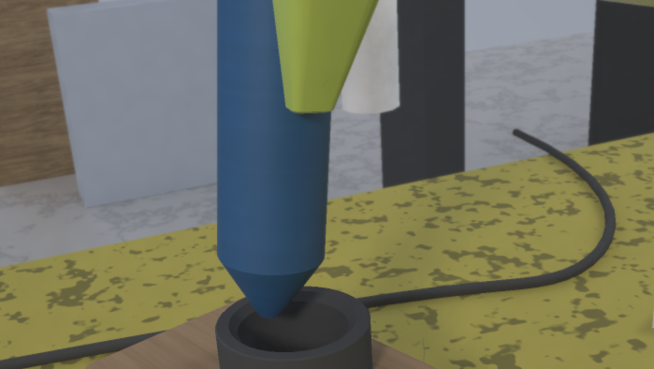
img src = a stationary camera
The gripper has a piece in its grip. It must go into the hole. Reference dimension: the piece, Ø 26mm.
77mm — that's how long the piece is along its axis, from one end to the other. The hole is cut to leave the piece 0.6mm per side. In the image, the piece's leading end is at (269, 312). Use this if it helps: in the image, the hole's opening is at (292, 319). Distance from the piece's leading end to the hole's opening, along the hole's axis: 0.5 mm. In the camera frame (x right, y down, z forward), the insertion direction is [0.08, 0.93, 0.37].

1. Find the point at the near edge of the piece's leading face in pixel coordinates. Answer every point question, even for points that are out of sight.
(270, 318)
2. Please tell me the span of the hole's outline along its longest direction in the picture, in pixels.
111 px
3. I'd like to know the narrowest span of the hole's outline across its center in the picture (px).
53 px
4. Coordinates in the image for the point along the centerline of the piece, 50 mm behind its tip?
(274, 113)
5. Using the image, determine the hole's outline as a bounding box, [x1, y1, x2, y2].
[236, 294, 347, 347]
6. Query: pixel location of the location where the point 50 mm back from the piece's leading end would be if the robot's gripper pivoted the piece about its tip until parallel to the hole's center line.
(250, 115)
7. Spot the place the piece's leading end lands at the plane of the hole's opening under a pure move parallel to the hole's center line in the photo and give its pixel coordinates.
(269, 314)
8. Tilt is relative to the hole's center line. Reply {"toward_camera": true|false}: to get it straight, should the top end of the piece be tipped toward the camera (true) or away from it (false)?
{"toward_camera": true}
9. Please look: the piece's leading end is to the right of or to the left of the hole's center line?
left
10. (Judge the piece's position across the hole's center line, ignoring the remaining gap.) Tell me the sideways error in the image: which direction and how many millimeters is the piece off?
Left, 5.4 mm
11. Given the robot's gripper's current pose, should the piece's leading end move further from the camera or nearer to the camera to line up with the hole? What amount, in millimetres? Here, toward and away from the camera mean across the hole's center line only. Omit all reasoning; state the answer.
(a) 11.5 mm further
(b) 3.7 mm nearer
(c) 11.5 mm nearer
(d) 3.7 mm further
b
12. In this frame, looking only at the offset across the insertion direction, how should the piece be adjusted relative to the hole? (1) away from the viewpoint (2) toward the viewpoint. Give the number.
2
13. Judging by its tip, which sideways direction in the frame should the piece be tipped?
Right
